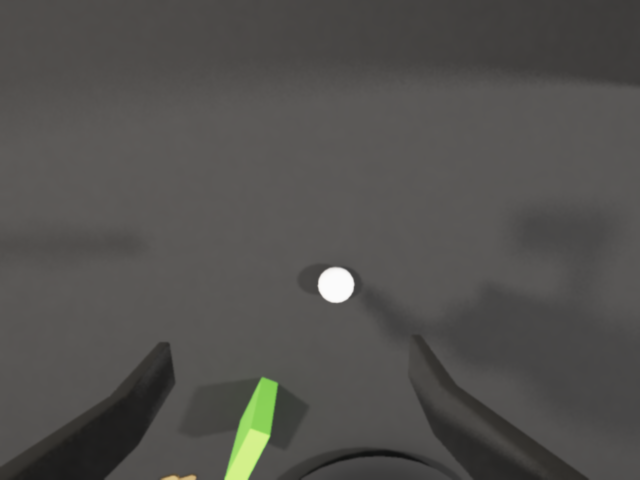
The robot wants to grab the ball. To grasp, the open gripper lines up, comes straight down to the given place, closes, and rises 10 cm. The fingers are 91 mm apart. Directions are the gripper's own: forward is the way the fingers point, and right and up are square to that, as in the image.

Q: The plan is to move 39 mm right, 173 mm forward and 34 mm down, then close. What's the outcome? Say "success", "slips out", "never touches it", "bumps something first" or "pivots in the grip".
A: success

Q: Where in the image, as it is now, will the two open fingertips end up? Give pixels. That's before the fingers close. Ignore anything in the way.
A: (297, 279) and (396, 277)

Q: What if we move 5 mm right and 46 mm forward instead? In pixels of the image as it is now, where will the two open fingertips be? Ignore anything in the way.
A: (217, 309) and (393, 304)

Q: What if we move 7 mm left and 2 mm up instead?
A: (153, 359) and (390, 352)

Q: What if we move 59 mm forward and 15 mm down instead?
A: (218, 323) and (378, 319)

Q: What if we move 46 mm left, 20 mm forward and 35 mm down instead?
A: (101, 406) and (296, 399)

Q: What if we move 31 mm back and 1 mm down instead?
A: (130, 430) and (437, 419)

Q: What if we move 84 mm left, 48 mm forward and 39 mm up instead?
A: (29, 239) and (216, 234)

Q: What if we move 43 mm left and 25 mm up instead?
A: (45, 306) and (296, 299)
